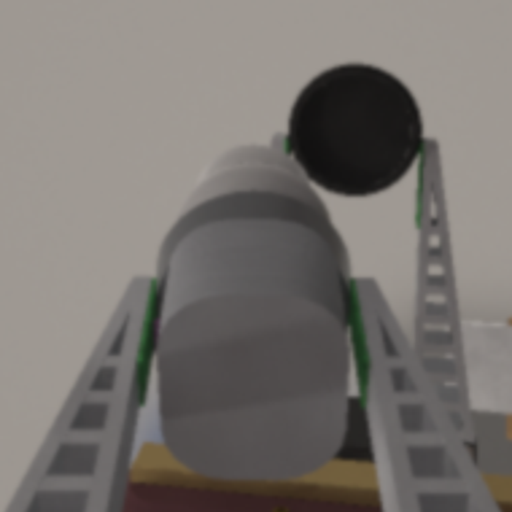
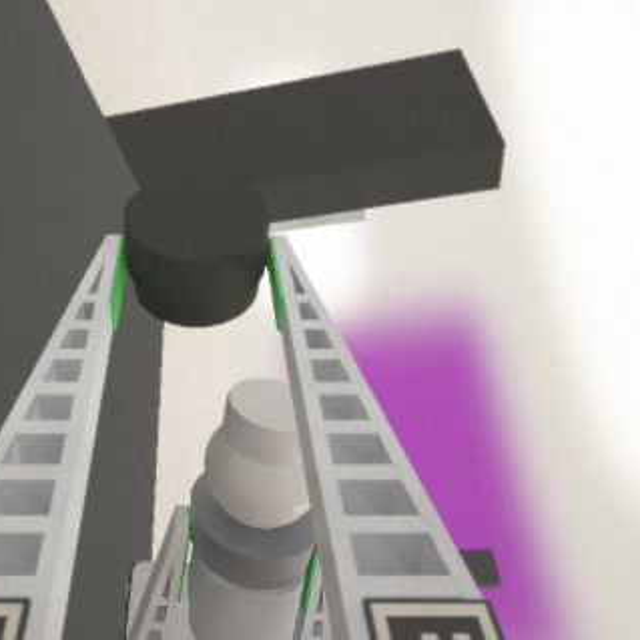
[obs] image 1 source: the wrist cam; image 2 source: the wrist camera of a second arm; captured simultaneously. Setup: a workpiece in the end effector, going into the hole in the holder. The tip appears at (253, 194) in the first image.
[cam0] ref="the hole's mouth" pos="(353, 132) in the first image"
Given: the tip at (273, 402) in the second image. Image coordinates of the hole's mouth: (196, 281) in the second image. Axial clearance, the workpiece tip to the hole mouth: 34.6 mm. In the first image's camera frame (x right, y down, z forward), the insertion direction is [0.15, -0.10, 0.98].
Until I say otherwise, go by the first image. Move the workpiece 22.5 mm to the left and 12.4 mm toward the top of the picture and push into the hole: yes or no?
No. That move goes the wrong way. Swing the workpiece's tail end 7° to the left and 20° toward the top of the picture, pivoting on its tip. Move the workpiece 22.5 mm to the right and 12.4 mm toward the top of the picture. Then slide it straight in.
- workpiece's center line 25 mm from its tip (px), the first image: (253, 251)
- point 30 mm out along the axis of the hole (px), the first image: (351, 141)
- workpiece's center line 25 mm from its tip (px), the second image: (260, 478)
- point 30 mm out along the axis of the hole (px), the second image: (196, 356)
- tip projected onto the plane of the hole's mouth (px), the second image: (282, 316)
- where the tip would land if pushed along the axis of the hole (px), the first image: (270, 176)

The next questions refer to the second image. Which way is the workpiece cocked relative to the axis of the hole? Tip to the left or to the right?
right

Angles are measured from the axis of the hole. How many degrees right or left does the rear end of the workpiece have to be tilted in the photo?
6° right.
